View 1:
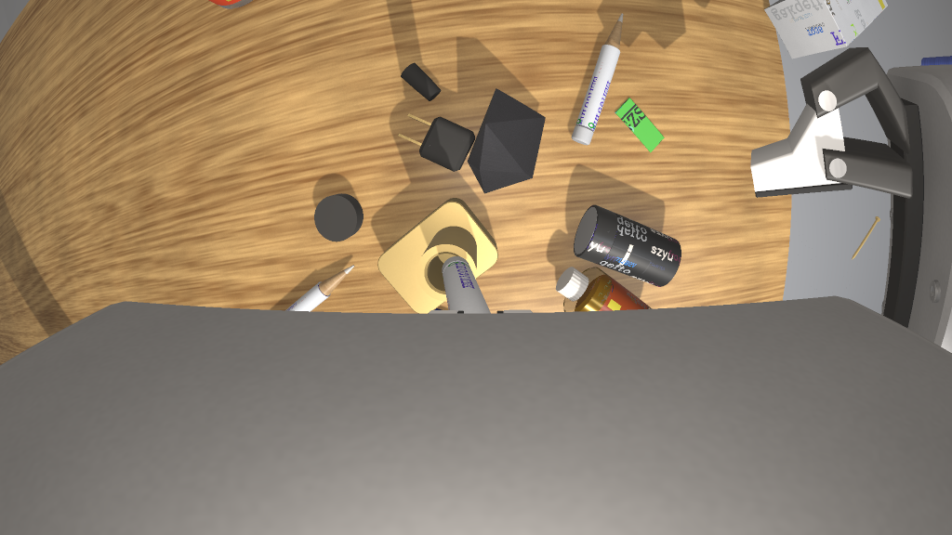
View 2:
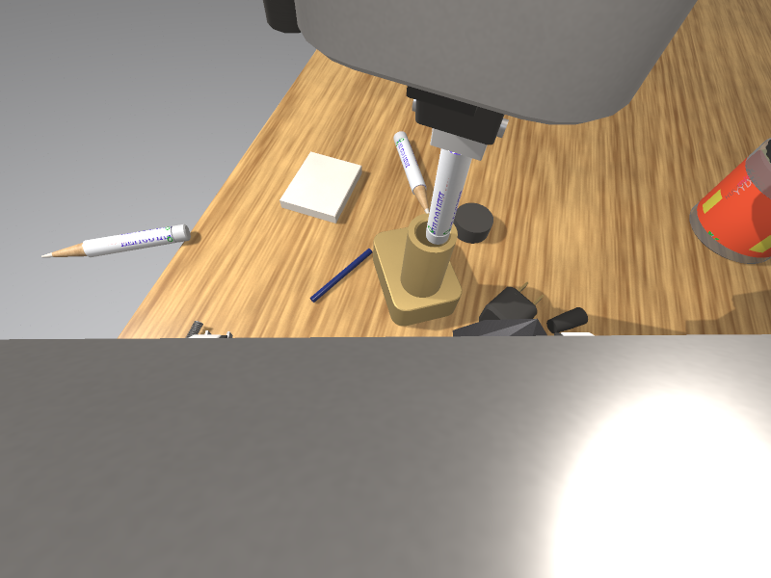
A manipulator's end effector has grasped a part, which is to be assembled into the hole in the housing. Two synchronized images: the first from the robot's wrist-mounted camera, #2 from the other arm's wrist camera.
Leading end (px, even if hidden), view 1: (455, 269)
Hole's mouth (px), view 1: (446, 273)
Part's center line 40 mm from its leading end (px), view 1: (466, 302)
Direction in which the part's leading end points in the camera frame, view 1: [-0.13, -0.27, 0.95]
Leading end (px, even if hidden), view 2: (437, 235)
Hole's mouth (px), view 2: (432, 232)
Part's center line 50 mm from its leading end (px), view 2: (452, 170)
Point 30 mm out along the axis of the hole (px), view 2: (442, 191)
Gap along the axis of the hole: 4.3 mm
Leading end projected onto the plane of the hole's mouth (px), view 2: (435, 240)
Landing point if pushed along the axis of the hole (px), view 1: (456, 266)
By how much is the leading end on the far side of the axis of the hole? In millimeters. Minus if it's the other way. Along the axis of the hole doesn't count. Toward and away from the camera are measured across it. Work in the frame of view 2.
-4.9
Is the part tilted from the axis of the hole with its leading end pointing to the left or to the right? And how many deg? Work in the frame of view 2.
Right, 1°
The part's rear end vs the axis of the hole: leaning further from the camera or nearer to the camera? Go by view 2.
Nearer
